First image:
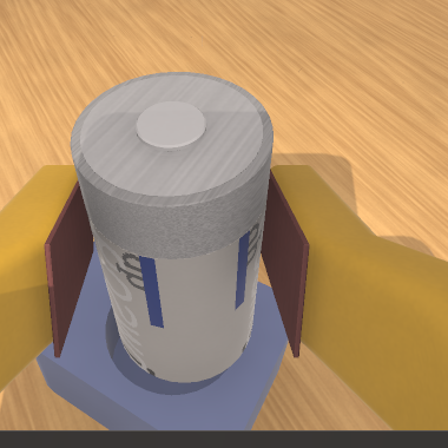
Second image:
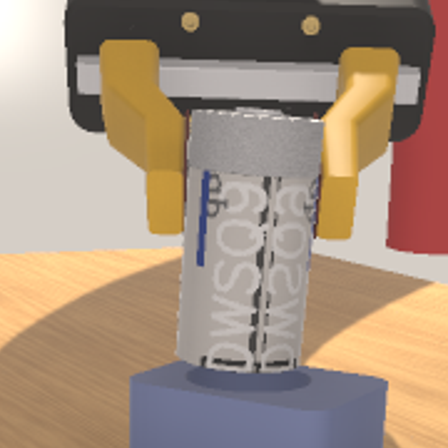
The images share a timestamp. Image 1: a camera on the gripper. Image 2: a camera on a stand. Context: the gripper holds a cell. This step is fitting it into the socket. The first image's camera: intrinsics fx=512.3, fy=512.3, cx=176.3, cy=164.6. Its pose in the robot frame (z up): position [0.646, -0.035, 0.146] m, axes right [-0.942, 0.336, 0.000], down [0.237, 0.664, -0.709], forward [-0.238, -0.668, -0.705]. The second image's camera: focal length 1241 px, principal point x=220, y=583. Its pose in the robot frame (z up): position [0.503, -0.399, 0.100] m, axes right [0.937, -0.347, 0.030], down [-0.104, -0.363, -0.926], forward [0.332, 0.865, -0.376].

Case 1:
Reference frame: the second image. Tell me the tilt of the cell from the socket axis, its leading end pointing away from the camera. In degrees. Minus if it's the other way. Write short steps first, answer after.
If it were straight, the cell would be seen about 78° from end-on
It's seen about 78° from end-on
Its upper end leans 78 - 78 = 0°
Answer: 0
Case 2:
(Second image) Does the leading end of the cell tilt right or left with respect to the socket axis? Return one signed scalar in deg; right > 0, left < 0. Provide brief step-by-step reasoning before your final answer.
Leading end at x=237, y=359
50 mm back along its center line: x=254, y=161
If it were straight, that would be at x=244, y=161
The difference has a component of 9.7 px right
At about 3.99 px/mm, that's 9.7 / 3.99 = 2.4 mm
Its upper end leans asin(2.4 / 50) = 3° that way, so its leading end points left
Answer: -3
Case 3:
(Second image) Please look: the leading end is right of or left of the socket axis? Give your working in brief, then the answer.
Leading end at x=237, y=359, socket at x=248, y=377
Gap along the axis ≈ 4.8 mm
Pushed straight in, it lands at x=237, y=377
Its miss has a component of 11.3 px left
Scale that way ≈ 3.74 px/mm
Offset = 11.3 / 3.74 = 3.0 mm
Answer: left
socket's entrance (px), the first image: x=172, y=326
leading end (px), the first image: x=185, y=316
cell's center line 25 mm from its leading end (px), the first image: x=180, y=257
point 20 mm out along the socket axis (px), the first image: x=172, y=282
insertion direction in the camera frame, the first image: [0.00, 0.71, 0.71]
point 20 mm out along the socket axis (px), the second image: x=251, y=301
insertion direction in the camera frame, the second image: [-0.03, 0.93, 0.38]
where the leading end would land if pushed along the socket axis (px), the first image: x=184, y=325
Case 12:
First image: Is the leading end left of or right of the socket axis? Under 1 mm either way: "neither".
right
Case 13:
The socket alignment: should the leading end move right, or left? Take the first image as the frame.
left
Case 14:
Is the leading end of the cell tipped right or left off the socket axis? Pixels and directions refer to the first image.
right
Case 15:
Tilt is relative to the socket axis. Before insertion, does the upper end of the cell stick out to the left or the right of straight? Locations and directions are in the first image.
left
